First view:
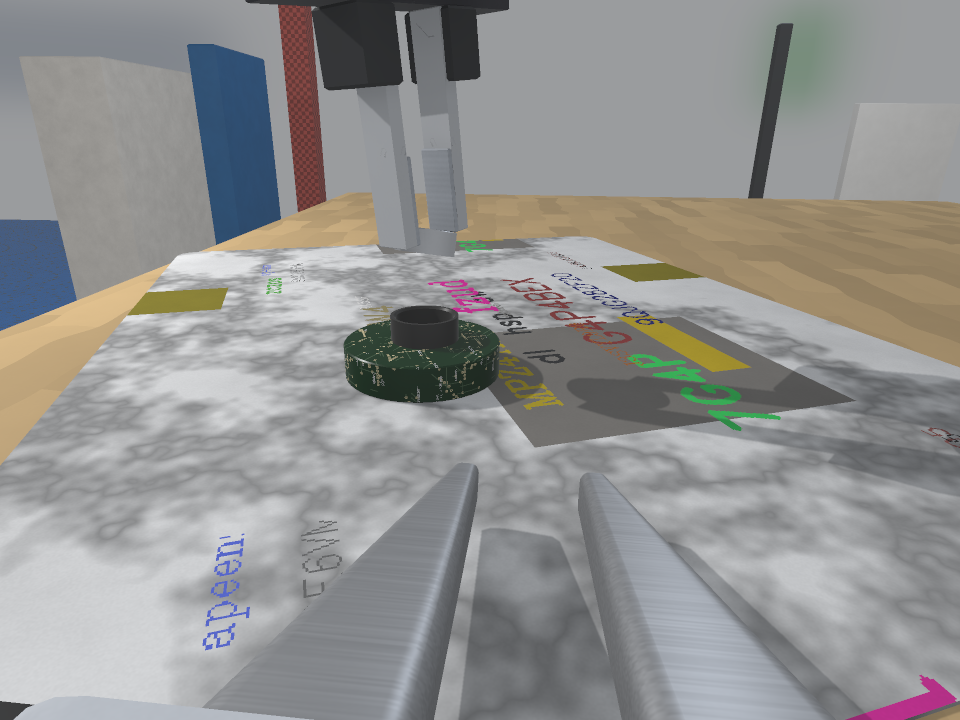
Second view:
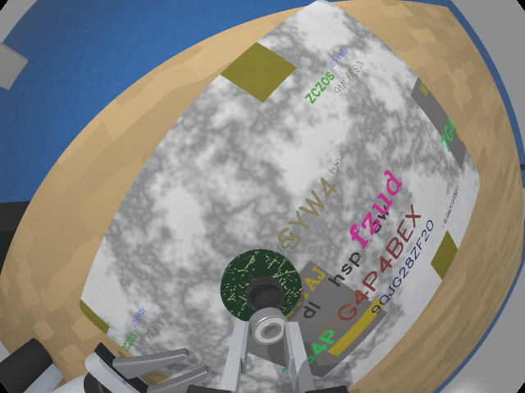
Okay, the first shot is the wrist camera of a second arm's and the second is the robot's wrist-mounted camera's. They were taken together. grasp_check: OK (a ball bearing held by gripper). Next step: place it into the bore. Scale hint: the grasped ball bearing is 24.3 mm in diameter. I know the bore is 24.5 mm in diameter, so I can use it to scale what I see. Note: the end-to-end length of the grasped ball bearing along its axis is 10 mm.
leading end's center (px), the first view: (424, 253)
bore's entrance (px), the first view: (424, 314)
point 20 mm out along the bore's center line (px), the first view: (423, 268)
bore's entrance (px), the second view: (265, 298)
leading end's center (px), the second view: (266, 322)
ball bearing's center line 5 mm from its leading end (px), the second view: (268, 326)
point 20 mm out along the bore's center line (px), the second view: (269, 312)
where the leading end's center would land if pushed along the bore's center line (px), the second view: (262, 301)
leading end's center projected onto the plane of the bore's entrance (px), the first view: (426, 317)

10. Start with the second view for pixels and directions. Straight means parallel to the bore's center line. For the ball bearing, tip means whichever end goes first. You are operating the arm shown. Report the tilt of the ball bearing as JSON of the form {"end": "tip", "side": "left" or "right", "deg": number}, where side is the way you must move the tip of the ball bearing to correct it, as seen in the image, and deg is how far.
{"end": "tip", "side": "right", "deg": 12}

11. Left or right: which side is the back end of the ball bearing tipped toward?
Right

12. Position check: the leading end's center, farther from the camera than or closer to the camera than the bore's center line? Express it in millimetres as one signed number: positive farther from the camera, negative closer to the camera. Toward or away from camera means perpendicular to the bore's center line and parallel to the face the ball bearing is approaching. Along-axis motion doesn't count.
2.6

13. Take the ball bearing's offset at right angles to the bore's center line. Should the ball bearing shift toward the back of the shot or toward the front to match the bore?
Toward the front
